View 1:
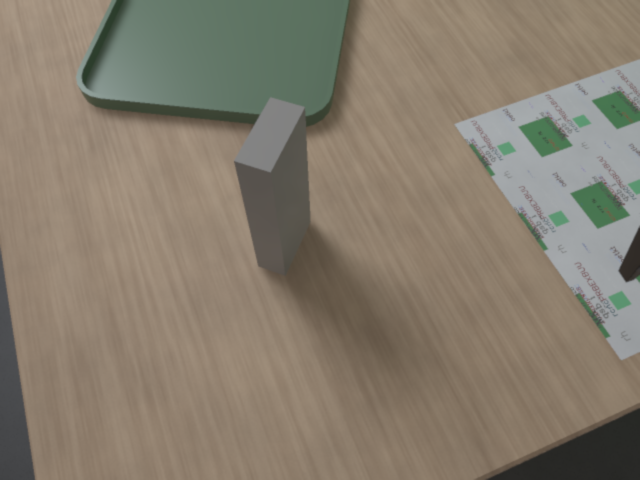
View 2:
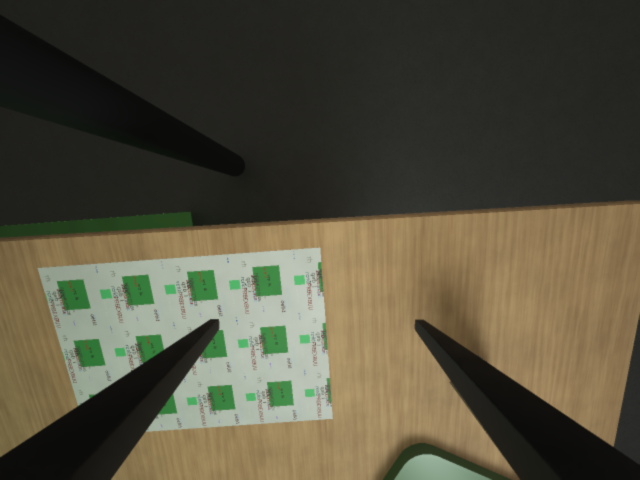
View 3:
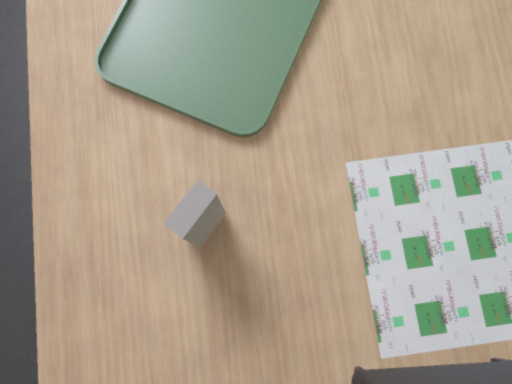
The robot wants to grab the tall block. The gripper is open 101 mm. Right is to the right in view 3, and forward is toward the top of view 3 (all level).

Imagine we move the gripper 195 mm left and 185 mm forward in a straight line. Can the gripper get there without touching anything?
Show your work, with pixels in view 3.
Path of the gripper's tip: (425, 366) to (180, 135)
Height above the table: 122 mm to 122 mm
Nothing is in the way.
Answer: Yes.
